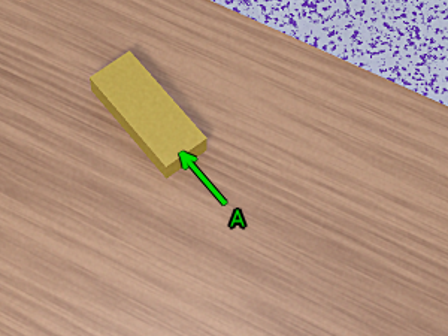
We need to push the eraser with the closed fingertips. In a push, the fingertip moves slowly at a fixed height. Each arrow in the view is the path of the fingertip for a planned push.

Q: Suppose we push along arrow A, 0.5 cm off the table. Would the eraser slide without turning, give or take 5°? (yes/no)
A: yes
